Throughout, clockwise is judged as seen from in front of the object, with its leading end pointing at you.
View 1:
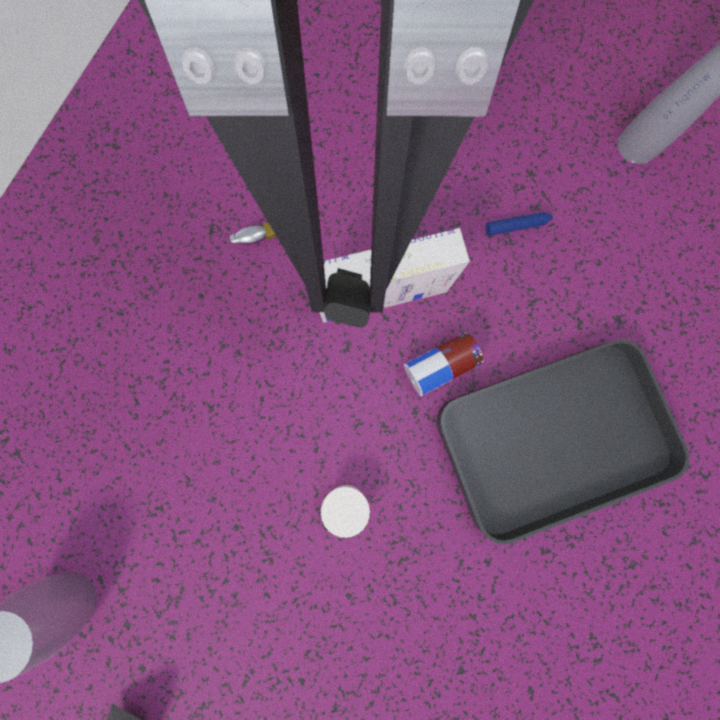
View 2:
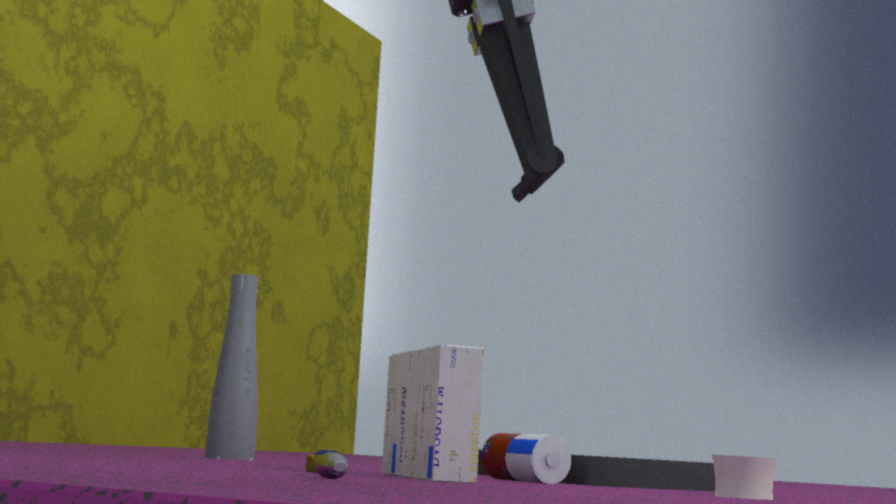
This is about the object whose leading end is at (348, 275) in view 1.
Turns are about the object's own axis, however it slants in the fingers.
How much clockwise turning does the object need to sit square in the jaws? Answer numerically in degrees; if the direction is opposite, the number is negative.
+16
